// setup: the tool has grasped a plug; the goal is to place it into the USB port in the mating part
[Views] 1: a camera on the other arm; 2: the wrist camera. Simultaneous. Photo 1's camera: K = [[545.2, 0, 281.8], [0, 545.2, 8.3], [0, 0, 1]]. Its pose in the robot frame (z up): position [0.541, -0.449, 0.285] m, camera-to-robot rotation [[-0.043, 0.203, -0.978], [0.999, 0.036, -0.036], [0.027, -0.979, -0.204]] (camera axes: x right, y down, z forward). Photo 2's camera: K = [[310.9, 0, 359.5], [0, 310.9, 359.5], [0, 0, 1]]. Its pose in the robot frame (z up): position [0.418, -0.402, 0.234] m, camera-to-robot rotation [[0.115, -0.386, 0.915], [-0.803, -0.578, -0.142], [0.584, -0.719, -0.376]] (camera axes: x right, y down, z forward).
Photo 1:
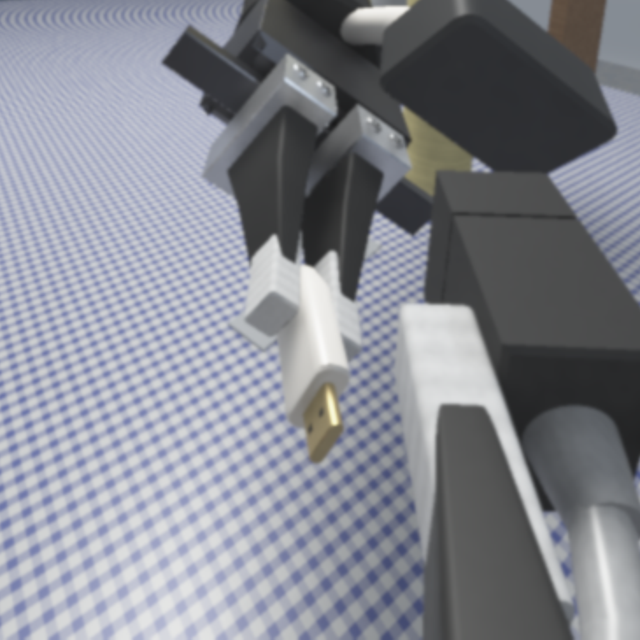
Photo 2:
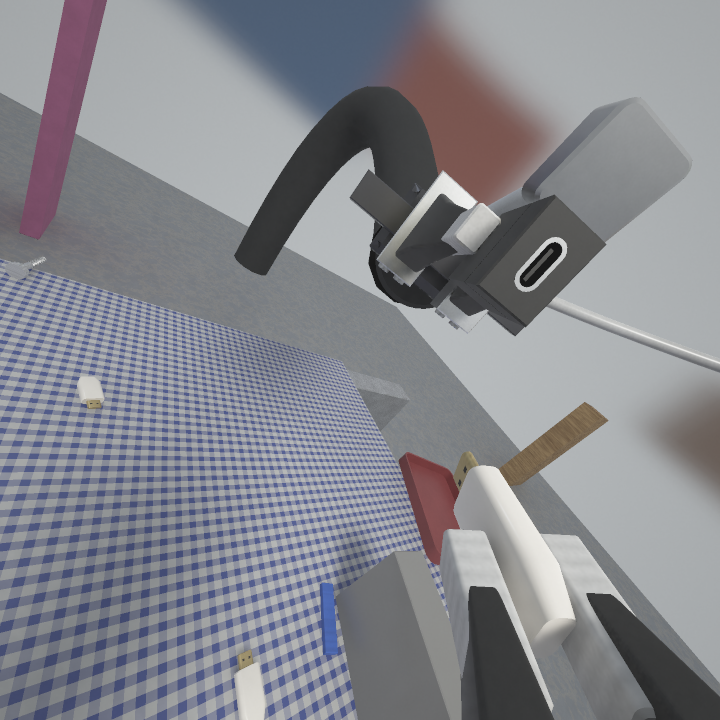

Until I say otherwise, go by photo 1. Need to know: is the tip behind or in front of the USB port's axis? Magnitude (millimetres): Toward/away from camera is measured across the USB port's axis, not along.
35 mm behind

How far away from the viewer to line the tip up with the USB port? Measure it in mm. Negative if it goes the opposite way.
-35

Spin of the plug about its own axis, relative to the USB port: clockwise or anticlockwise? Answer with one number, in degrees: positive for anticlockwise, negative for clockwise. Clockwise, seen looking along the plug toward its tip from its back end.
+27

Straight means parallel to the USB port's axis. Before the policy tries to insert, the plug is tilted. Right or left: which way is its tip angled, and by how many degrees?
Right, 9 degrees

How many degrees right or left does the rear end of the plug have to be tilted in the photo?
9° right.

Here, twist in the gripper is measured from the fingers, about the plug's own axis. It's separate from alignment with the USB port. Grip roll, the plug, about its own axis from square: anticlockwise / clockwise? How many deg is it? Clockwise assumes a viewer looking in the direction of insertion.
10° clockwise

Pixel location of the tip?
(326, 445)

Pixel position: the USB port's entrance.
(481, 234)

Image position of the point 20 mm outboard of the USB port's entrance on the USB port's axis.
(443, 146)

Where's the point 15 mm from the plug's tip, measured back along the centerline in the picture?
(310, 355)

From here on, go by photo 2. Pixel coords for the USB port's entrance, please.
(540, 265)

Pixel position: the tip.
(462, 465)

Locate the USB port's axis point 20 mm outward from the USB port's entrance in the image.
(625, 268)

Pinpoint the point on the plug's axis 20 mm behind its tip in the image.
(507, 554)

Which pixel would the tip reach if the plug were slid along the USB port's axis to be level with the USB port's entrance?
(461, 463)

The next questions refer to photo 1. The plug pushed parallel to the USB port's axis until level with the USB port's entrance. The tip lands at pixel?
(326, 449)

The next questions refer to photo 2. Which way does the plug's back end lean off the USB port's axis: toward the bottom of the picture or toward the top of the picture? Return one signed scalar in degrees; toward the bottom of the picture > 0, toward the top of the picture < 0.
+6

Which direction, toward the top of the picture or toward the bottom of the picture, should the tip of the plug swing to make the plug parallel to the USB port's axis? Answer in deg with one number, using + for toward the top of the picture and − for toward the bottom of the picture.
-6
